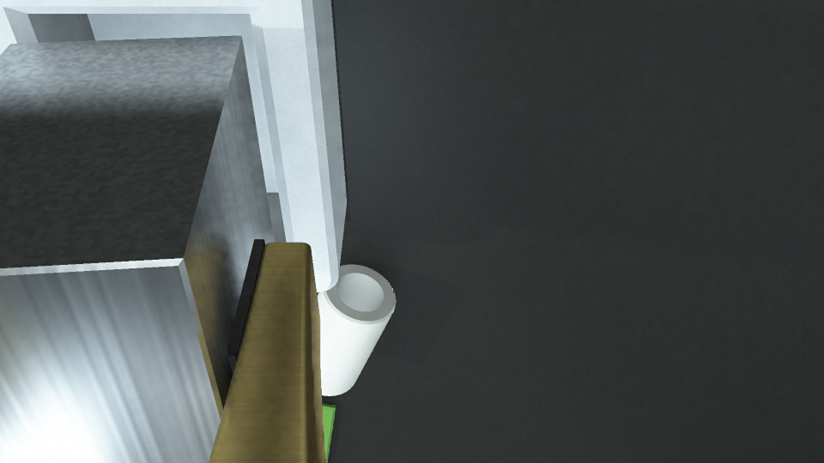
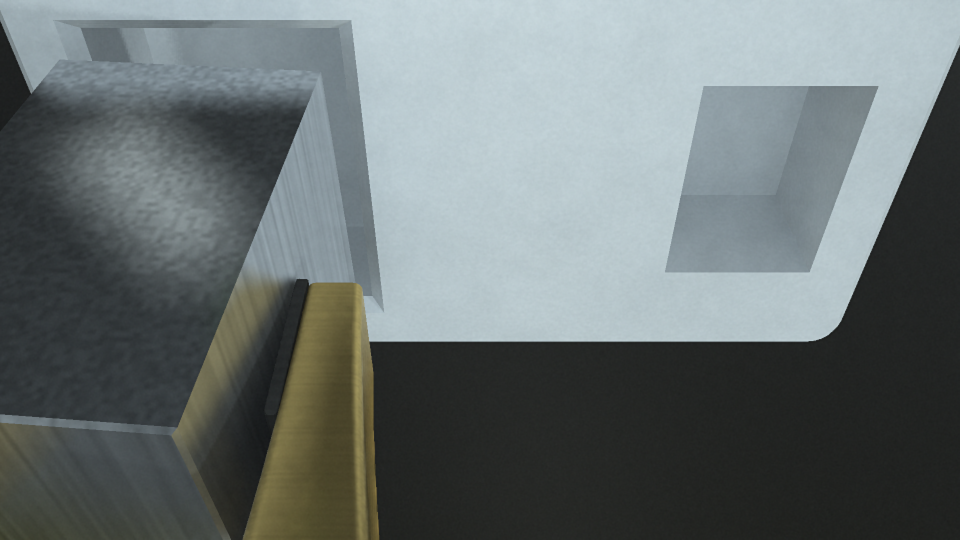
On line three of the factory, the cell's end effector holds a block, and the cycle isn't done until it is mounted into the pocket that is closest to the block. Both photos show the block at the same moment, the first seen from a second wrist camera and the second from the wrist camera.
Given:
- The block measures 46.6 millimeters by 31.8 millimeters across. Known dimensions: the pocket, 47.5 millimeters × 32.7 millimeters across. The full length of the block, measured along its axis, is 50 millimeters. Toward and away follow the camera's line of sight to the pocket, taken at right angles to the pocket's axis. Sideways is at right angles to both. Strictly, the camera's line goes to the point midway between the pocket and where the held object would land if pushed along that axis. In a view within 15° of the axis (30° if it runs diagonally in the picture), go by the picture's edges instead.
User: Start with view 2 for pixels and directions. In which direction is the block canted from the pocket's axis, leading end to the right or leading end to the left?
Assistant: Right
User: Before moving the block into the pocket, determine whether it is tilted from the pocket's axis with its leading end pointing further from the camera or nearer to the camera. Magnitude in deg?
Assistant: Nearer, 5.0 deg
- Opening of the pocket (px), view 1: (171, 154)
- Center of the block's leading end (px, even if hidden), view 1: (164, 176)
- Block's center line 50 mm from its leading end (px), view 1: (74, 437)
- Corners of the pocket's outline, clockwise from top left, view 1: (21, 19), (247, 19), (286, 258), (113, 258)
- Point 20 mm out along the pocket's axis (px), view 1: (136, 233)
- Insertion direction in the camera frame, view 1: [0.00, -0.66, 0.75]
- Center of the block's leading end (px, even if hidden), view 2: (233, 210)
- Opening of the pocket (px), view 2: (243, 188)
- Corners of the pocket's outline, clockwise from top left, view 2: (74, 35), (336, 35), (371, 304), (171, 304)
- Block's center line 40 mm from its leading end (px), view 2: (121, 462)
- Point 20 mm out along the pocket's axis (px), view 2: (209, 283)
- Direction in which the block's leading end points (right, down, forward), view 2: [0.09, -0.71, 0.69]
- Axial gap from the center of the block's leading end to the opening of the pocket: 5.5 mm
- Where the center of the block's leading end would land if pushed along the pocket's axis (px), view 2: (241, 186)
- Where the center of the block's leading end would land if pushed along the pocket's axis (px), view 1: (173, 156)
